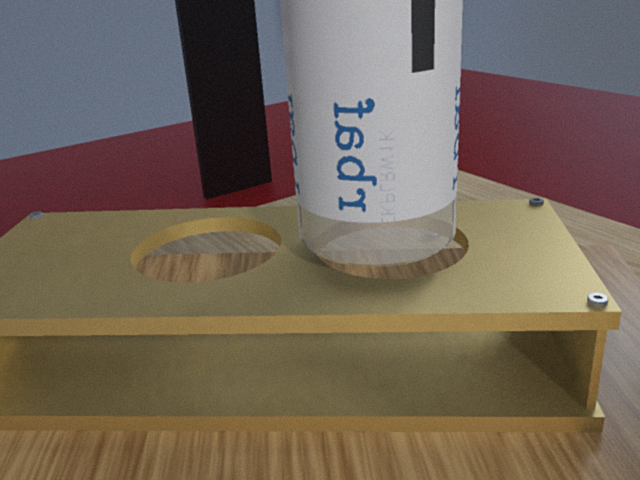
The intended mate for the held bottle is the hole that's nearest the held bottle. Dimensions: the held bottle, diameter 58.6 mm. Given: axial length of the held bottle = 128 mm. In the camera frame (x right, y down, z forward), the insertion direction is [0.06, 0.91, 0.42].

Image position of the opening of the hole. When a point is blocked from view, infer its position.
[390, 242]
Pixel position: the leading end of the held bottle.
[376, 233]
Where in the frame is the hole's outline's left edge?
[315, 243]
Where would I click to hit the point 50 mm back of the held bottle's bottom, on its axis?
[373, 103]
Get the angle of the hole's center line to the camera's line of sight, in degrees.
65°
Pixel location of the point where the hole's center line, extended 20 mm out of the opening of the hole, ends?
[390, 194]
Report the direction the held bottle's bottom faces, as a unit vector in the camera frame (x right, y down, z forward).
[0.06, 0.91, 0.42]
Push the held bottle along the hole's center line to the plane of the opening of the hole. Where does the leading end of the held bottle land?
[377, 248]
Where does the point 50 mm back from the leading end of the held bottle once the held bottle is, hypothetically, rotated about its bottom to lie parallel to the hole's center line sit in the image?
[373, 103]
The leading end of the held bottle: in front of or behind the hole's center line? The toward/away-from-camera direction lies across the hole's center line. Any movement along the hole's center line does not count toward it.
in front
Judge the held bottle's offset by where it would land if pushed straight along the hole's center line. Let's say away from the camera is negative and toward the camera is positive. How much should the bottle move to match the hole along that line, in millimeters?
-5.2 mm
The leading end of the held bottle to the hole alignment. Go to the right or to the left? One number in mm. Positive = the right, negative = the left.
5.3
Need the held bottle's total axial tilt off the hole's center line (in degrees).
0°
